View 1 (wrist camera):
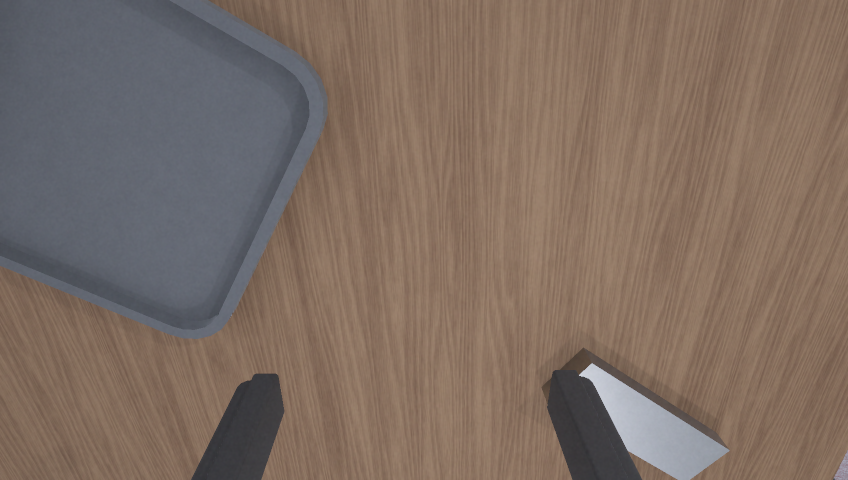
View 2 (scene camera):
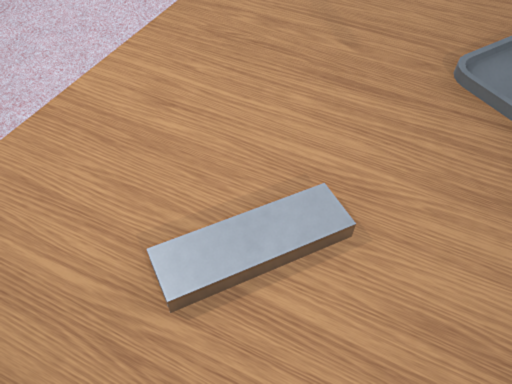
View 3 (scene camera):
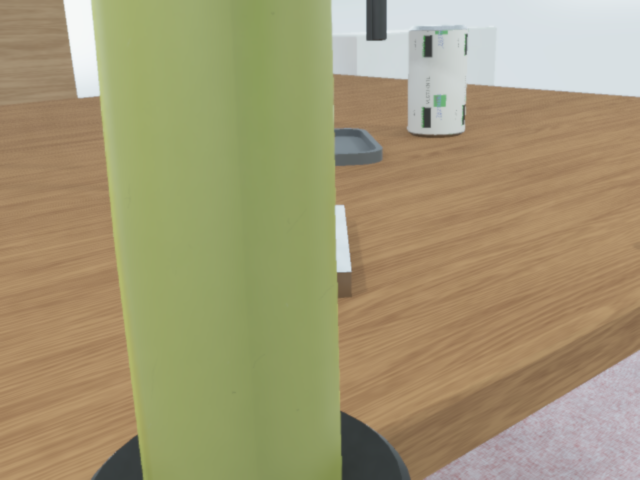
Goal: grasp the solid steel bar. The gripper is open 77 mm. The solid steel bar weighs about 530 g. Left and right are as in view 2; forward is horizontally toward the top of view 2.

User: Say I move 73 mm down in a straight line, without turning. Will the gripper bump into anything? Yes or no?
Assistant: No
